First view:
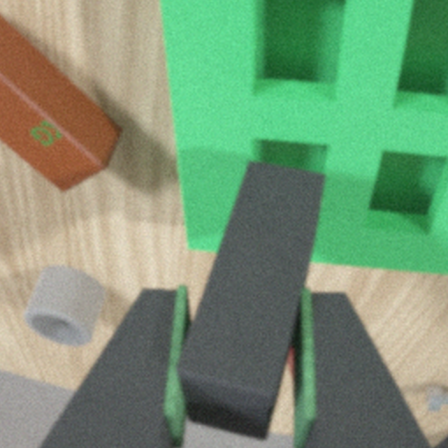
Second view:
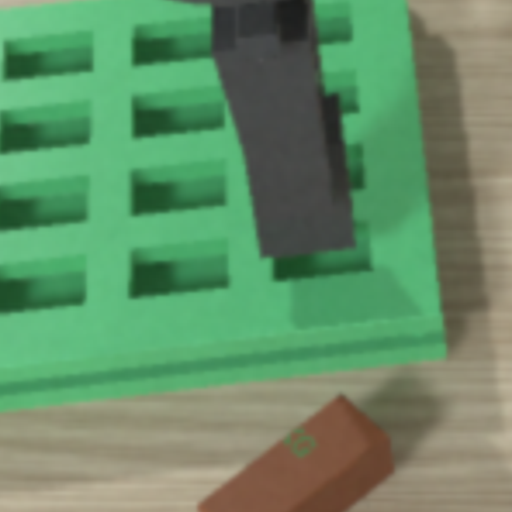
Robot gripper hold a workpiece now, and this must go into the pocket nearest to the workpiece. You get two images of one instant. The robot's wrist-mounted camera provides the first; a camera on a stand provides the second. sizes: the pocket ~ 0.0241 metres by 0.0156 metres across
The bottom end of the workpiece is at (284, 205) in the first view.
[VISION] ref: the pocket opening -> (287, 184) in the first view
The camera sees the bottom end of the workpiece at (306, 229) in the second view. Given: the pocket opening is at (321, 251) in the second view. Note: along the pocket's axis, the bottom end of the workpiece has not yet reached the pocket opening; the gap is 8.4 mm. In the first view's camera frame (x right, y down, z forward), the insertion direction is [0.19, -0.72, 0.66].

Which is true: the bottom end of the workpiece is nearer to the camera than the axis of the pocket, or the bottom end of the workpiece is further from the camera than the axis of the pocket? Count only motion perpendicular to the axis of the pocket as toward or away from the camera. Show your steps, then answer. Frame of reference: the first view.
The first view: tip at (284, 205), pocket at (287, 184)
The second view: tip at (306, 229), pocket at (321, 251)
Let g be the gap along the axis, d the offset away from the first view's camera, and s the offset to the right in the first view
s ≈ -0.2 mm
In the first view it looks 4.3 mm out along the axis: 0.72 g + 0.69 d = 4.3
In the second view it looks -2.6 mm across the axis (right is positive): 1.0 d + 0.07 s = -2.6
Solving: g = 8.5 mm, d = -2.6 mm
So: nearer

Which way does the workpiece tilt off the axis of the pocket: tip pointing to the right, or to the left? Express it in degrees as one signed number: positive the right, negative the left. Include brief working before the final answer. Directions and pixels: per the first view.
Tip at (284, 205)
30 mm back along its center line: (246, 339)
If it were straight, that would be at (268, 341)
The difference has a component of 21.7 px to the left
At about 6.07 px/mm, that's 21.7 / 6.07 = 3.6 mm
Its back end leans asin(3.6 / 30) = 7° that way, so its tip points to the right
So: 7

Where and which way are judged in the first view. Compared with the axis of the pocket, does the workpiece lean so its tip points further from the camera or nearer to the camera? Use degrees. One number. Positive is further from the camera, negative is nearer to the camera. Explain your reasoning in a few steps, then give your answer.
If it were straight, the workpiece would be seen about 48° from end-on
It's seen about 50° from end-on
Its back end leans 50 - 48 = 2° further from the camera, so its tip points nearer to the camera
So: -2
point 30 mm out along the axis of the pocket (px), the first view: (273, 306)
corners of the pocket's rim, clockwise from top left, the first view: (251, 137), (330, 144), (318, 224), (249, 217)
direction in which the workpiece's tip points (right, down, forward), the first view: [0.30, -0.72, 0.63]
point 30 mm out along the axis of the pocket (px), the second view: (308, 166)
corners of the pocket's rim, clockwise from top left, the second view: (270, 232), (368, 220), (372, 270), (272, 282)
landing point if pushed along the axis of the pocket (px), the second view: (310, 253)
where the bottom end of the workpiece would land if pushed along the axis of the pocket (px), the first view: (287, 175)

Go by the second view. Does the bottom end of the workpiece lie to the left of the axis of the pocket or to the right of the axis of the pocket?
left

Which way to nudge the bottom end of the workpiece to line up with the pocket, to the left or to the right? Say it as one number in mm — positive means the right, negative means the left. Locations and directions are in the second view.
2.6
